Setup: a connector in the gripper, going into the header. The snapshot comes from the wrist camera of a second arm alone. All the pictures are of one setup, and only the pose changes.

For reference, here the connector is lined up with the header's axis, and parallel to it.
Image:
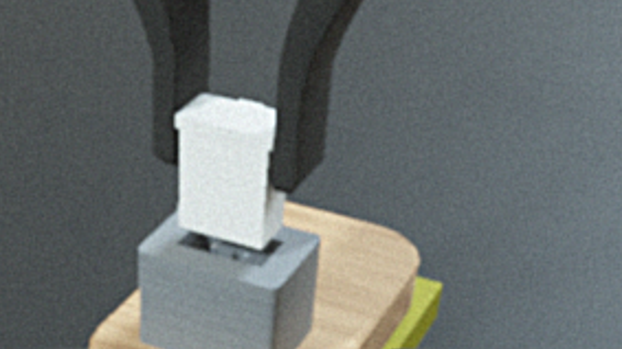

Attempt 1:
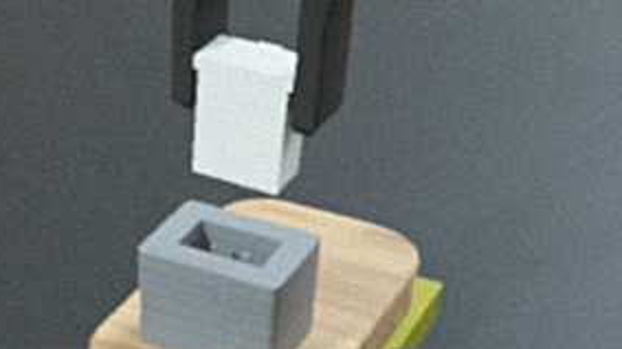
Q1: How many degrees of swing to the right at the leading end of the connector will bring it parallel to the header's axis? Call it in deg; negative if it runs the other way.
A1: 2
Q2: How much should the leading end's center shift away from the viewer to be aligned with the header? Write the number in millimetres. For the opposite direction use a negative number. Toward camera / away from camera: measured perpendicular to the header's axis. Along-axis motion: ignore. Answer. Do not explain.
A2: -4.7
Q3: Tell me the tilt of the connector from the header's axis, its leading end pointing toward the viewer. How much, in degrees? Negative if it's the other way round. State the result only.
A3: -1
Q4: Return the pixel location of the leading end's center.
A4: [245, 172]
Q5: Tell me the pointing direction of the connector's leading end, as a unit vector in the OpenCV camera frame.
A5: [-0.02, 0.76, 0.65]

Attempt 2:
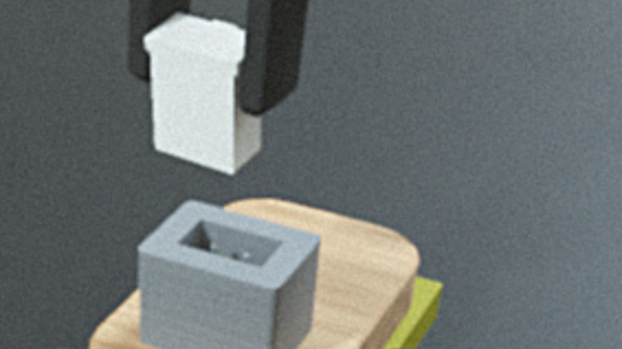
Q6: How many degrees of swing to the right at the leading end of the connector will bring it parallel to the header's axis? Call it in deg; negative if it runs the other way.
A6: -2
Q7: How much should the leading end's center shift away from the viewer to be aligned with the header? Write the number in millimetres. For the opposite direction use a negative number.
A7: -6.6
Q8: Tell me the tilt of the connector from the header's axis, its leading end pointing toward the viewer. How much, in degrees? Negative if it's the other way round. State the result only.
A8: -5
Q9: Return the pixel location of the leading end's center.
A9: [207, 150]
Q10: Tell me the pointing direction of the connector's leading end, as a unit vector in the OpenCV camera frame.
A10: [0.06, 0.71, 0.71]

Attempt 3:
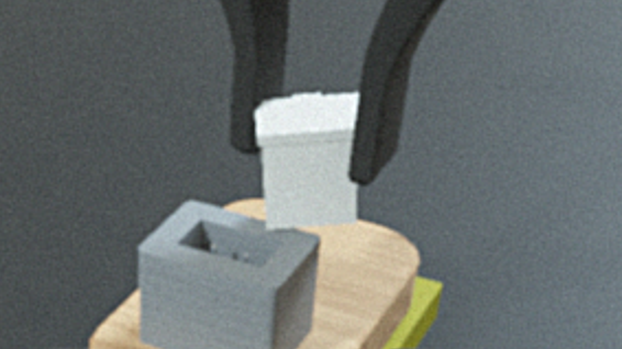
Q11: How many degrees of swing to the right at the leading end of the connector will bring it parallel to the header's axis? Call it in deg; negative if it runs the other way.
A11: -5
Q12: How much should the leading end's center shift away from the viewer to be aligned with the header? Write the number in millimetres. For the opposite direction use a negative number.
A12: -9.1
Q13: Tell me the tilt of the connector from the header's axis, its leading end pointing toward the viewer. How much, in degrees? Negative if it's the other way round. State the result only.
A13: -11
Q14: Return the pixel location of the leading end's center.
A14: [309, 211]
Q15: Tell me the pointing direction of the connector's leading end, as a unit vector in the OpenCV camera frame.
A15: [0.12, 0.64, 0.76]

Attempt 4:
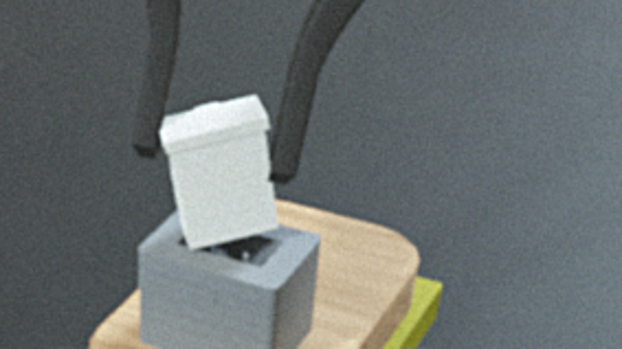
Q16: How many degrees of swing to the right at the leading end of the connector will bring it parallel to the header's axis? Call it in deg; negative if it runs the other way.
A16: -11
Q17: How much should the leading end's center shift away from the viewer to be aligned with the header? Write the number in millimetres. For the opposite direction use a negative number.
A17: -1.8
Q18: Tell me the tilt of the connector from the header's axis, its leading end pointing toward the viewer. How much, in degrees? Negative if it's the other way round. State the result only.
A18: 1
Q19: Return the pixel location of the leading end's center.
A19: [229, 228]
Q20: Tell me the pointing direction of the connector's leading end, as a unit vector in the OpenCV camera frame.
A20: [0.20, 0.77, 0.60]

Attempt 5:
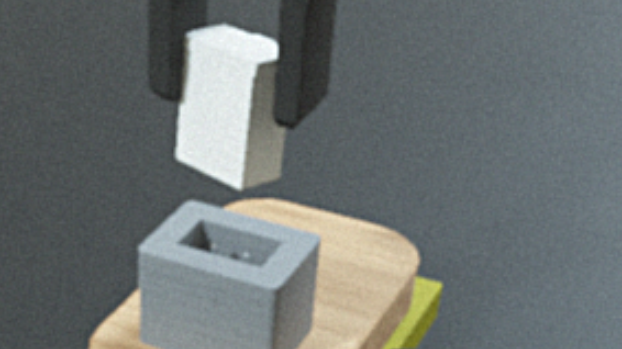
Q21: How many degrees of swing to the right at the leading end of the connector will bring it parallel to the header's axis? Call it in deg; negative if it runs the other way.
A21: 3
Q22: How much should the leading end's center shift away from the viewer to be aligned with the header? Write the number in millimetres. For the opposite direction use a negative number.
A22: 1.8
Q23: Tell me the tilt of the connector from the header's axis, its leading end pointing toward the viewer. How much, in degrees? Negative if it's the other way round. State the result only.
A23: 6
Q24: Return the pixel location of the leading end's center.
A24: [227, 169]
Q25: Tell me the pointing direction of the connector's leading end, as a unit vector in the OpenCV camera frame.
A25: [-0.05, 0.83, 0.56]

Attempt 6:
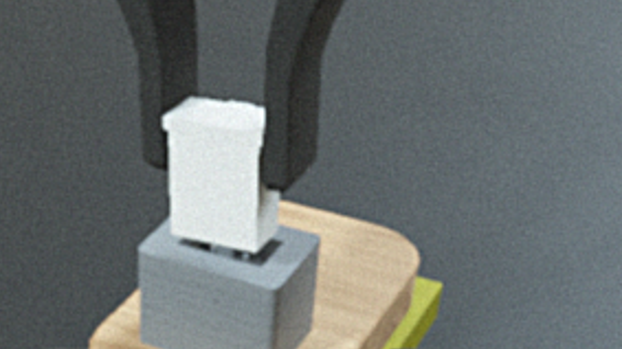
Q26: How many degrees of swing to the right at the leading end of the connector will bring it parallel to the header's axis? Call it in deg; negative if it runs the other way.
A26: -2
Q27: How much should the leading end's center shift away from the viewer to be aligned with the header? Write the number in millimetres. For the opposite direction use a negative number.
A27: 5.0
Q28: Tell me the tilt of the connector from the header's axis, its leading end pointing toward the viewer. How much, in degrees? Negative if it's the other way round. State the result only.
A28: 4
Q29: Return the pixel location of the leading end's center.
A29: [224, 233]
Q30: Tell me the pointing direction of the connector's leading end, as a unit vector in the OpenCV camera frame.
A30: [0.04, 0.82, 0.58]

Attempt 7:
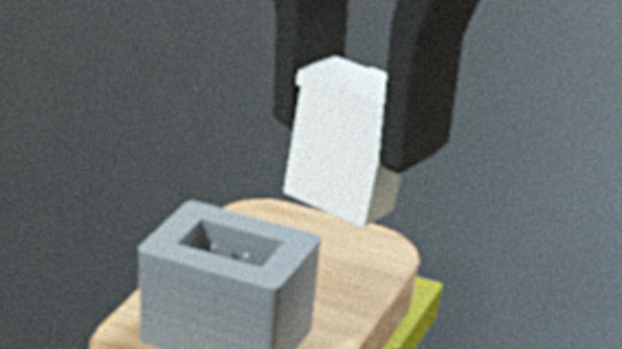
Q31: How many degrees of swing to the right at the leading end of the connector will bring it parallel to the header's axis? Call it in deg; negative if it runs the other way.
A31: 5
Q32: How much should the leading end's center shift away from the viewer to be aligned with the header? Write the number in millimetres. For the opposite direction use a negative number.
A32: 5.3
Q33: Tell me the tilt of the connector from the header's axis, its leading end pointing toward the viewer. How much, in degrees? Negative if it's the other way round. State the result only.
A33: 2
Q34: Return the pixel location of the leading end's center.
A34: [338, 202]
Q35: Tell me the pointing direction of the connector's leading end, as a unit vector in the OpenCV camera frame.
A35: [-0.07, 0.78, 0.62]
